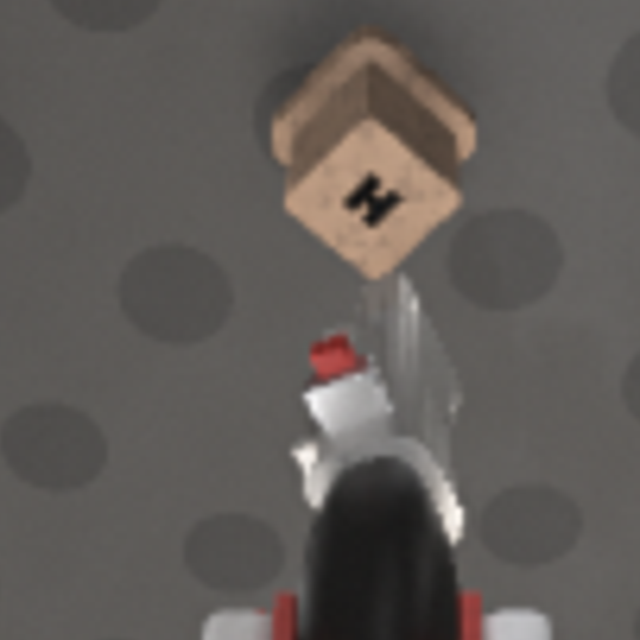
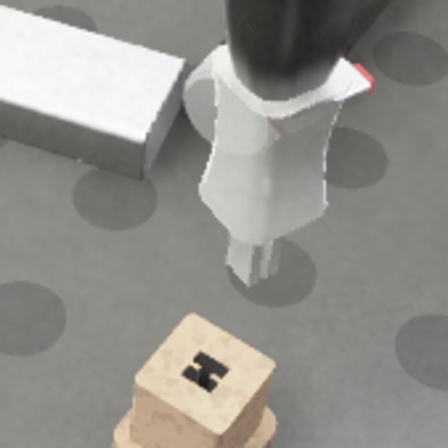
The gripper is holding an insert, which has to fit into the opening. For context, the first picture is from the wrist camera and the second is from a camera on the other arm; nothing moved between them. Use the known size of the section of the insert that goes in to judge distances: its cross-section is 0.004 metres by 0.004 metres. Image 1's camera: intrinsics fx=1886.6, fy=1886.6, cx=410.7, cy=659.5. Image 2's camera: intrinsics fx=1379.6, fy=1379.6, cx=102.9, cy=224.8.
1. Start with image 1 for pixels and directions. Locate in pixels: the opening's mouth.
(372, 201)

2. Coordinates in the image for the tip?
(390, 292)

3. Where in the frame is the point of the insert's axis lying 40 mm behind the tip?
(381, 579)

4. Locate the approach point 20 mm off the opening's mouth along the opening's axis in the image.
(369, 305)

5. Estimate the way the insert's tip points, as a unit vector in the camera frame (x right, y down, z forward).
[0.01, -0.68, 0.74]

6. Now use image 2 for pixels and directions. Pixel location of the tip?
(251, 272)

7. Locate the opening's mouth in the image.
(205, 371)

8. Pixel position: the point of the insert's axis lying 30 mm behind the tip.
(281, 74)

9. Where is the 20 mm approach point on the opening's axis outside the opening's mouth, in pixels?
(222, 273)

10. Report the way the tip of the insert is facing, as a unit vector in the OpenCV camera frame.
[-0.01, 0.64, 0.77]

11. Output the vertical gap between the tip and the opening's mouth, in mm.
22.3 mm

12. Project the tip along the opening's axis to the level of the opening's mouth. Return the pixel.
(229, 382)

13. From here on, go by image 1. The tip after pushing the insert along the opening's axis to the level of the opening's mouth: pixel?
(391, 176)

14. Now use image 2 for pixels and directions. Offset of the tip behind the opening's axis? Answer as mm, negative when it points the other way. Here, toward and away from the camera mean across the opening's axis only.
-0.9

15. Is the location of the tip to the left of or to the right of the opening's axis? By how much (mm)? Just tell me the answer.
right, 3.1 mm

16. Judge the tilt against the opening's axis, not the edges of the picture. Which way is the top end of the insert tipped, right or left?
It's tipped left.

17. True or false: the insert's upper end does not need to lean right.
false

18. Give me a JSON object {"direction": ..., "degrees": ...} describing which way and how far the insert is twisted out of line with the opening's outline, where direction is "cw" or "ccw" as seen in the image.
{"direction": "cw", "degrees": 23.0}

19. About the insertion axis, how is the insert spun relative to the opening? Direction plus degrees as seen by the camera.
CW 23.0°

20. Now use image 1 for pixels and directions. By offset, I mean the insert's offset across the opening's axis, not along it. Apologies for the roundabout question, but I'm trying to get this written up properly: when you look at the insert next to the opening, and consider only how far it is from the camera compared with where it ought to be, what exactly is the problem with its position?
It's too close to the camera

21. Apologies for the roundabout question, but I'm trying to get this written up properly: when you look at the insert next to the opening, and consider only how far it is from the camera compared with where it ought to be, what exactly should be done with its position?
Move it farther from the camera

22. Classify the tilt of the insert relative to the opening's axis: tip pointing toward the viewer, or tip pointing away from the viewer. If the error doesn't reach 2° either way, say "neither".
neither
